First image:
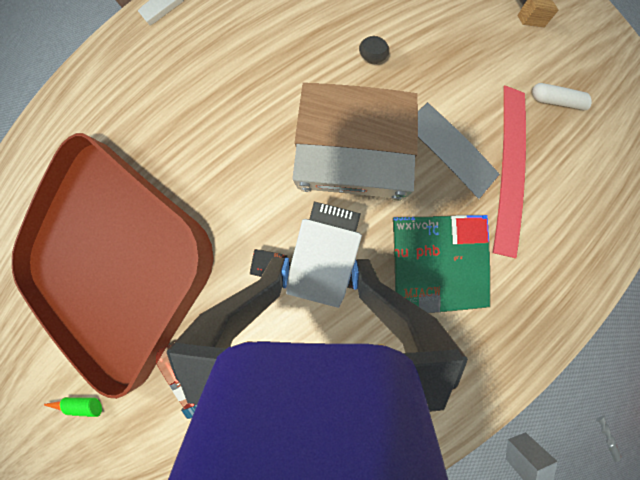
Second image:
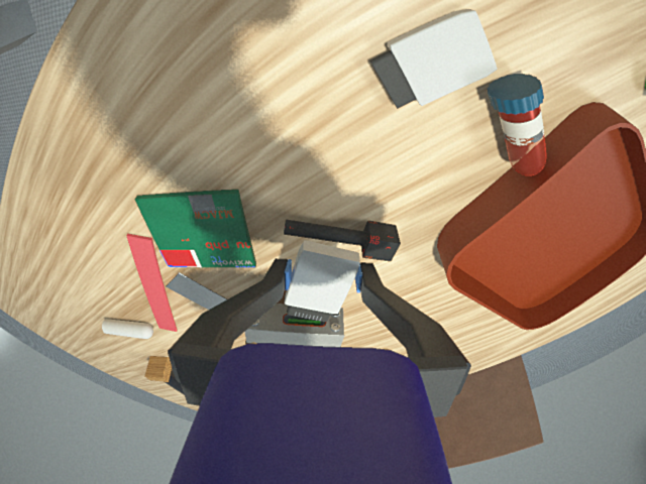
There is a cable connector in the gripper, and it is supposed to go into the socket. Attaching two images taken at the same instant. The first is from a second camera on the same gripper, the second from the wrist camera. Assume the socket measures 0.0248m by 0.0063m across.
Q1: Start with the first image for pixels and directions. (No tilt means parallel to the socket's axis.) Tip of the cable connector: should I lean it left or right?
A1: Left.
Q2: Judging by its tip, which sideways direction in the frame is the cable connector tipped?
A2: Right
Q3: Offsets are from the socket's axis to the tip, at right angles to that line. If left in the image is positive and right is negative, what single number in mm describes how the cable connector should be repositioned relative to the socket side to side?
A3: -1.1 mm
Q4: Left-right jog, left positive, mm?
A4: -1.1 mm
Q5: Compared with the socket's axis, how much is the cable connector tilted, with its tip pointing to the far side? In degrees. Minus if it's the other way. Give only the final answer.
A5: -9
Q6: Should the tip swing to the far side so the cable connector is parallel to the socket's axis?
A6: yes
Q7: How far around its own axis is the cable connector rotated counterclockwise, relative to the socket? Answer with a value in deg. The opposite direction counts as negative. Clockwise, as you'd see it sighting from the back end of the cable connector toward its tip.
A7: -2
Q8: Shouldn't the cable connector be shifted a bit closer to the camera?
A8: No
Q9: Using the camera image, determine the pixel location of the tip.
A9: [337, 207]
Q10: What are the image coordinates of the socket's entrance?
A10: [341, 188]
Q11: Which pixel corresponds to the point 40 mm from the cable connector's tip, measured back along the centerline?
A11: [317, 283]
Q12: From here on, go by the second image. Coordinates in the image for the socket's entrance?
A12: [304, 320]
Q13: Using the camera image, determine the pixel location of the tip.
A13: [307, 315]
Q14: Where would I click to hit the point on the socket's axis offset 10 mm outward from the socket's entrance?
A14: [305, 311]
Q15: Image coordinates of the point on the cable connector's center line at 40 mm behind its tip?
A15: [327, 264]
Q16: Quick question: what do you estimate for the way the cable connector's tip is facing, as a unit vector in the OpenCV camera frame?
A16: [-0.26, 0.78, 0.57]
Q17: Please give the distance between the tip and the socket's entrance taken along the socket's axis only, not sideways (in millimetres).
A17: 10.1 mm
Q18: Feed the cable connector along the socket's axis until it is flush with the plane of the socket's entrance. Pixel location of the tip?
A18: [306, 323]
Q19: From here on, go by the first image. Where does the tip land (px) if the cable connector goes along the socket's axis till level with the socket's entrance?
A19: [339, 187]
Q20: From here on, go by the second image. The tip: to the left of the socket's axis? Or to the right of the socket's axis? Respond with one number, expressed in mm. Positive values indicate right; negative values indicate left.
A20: +1.3
